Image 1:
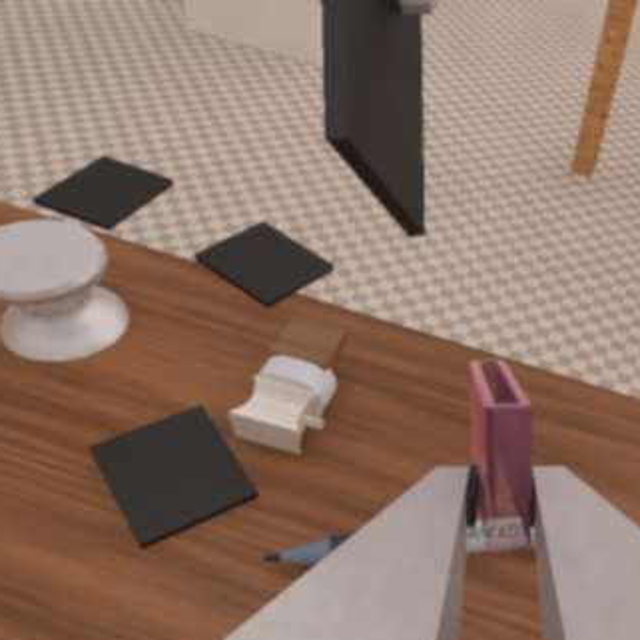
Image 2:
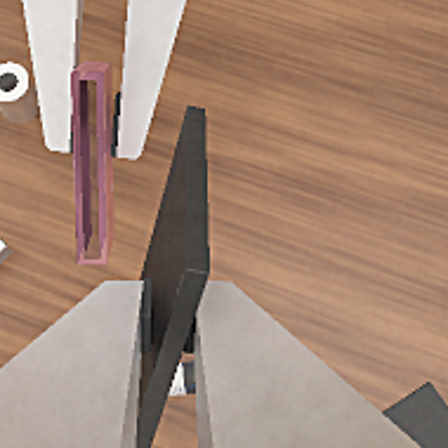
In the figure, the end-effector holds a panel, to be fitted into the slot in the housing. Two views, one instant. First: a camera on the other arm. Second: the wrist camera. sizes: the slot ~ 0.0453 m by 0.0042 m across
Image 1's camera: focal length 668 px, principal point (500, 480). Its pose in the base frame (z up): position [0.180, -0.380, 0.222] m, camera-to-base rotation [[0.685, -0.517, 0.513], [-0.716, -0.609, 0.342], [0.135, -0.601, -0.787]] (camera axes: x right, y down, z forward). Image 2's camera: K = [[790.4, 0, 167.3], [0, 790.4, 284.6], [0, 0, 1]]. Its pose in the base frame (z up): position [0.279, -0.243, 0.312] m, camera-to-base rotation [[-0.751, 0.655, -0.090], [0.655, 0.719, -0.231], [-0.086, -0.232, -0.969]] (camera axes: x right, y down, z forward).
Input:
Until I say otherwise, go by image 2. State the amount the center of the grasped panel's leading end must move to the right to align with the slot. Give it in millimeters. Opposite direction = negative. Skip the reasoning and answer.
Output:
-20
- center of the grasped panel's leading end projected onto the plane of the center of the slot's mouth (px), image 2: (169, 168)

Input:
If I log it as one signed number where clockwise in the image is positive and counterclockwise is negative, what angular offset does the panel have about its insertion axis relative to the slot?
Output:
13°

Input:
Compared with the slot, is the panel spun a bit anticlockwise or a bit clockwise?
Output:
clockwise

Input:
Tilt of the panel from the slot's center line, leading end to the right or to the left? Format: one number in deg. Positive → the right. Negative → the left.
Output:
1
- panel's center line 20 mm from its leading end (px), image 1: (382, 82)

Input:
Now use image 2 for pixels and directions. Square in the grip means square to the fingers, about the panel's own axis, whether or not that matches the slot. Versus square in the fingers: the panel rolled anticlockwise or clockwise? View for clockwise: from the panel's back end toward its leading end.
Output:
clockwise
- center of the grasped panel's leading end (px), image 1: (384, 197)
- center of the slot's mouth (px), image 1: (496, 379)

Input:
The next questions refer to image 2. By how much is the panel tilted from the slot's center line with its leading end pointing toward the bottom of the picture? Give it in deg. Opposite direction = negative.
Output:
-17

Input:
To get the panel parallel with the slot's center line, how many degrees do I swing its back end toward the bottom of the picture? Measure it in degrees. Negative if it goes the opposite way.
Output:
-17
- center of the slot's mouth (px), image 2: (89, 172)
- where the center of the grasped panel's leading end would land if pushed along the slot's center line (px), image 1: (394, 382)
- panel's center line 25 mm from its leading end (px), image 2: (166, 274)
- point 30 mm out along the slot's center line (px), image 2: (76, 203)
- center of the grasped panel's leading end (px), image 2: (169, 202)
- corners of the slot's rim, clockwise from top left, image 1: (478, 361), (496, 361), (520, 403), (495, 404)
